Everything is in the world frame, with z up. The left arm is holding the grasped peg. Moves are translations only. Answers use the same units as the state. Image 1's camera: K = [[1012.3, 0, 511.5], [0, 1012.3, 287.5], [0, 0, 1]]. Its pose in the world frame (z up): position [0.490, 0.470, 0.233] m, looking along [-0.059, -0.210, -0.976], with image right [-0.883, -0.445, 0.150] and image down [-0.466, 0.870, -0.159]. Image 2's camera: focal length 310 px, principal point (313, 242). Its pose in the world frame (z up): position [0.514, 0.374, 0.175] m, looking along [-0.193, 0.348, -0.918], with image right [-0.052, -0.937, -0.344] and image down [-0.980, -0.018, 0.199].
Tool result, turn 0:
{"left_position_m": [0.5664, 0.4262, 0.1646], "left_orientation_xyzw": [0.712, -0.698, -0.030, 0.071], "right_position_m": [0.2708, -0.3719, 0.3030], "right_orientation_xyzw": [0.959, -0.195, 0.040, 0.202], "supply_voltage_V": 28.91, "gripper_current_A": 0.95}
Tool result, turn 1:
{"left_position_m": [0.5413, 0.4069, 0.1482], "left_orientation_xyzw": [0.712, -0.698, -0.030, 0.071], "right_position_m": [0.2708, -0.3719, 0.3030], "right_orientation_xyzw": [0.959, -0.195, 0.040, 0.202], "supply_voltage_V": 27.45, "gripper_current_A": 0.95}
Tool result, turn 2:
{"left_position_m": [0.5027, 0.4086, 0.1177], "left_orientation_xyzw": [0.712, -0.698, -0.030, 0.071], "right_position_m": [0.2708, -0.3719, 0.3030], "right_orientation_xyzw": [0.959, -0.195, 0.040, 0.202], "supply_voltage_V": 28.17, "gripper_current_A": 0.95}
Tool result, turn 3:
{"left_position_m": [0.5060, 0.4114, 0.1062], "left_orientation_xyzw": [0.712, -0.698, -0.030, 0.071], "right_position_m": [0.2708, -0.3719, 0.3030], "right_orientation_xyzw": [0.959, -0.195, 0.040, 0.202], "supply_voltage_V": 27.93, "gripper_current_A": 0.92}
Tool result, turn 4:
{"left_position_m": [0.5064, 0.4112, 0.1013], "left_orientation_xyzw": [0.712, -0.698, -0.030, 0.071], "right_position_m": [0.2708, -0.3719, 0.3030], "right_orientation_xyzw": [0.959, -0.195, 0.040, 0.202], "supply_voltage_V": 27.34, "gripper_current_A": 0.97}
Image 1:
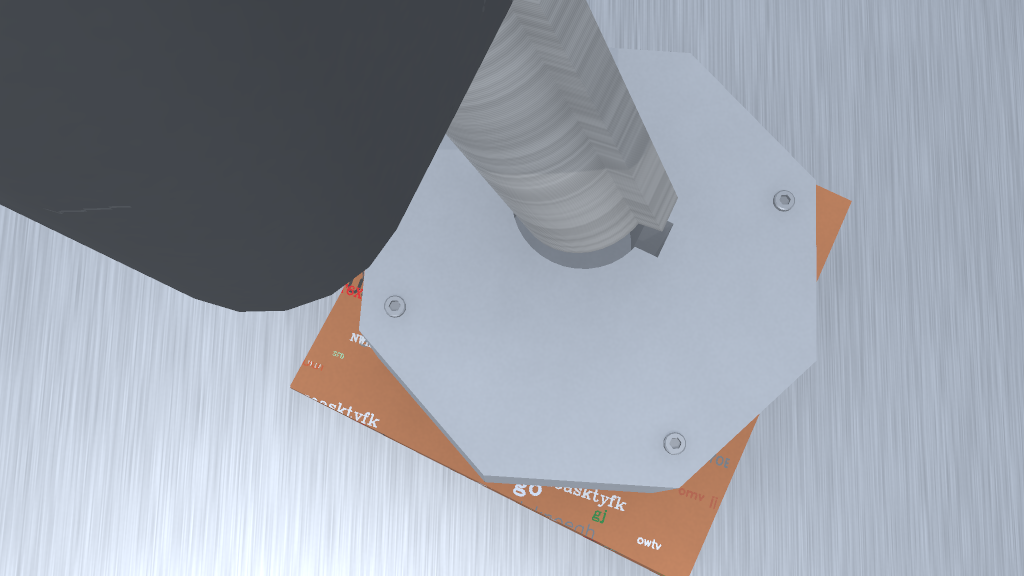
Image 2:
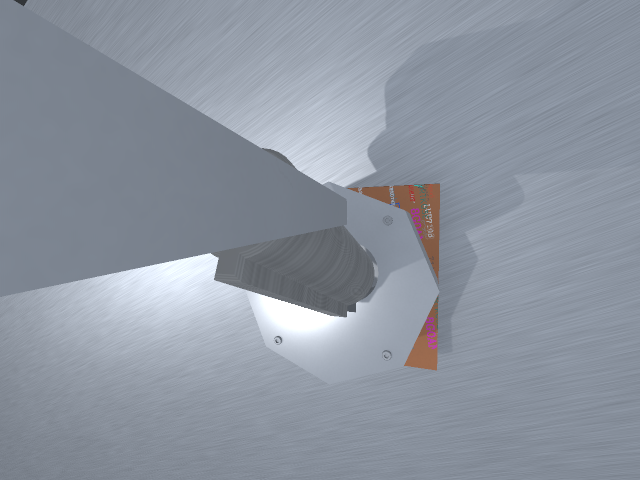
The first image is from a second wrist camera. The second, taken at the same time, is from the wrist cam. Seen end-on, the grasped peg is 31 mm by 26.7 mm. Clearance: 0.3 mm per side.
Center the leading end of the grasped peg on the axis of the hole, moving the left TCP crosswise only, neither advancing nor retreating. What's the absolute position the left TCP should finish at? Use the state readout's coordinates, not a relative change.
[0.5065, 0.4114, 0.1013]
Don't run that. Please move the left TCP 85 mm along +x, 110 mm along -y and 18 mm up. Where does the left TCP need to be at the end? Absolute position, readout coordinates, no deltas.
[0.5914, 0.3012, 0.1193]
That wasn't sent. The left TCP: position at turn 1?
[0.5413, 0.4069, 0.1482]
